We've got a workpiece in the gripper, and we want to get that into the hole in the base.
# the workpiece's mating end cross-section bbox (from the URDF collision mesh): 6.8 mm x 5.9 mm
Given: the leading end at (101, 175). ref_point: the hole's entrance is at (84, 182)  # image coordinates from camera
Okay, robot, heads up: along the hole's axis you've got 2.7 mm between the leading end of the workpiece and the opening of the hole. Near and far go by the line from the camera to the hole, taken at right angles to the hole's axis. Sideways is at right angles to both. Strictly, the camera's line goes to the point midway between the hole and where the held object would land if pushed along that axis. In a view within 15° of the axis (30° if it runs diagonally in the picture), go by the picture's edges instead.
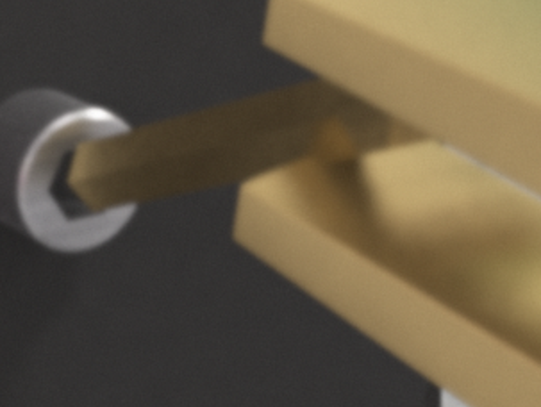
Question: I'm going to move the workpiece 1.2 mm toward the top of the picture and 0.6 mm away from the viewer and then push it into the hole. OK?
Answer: Not yet. That move goes the wrong way. Tilt the workpiece's tail end 16.8° toward the bottom of the picture and 12.1° away from the viewer, pivoting on its leading end. Shift the workpiece 1.2 mm toward the bottom of the picture and 0.6 mm away from the viewer. Then push it straight in.
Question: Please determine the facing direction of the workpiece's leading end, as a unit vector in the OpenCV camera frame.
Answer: [-0.43, 0.07, 0.90]
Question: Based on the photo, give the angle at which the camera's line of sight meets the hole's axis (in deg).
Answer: 33.9°
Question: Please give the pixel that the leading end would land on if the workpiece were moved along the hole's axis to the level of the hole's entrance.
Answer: (85, 167)
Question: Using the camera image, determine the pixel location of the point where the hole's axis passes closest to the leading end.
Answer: (100, 190)
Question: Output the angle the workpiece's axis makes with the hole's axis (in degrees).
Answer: 20.6°
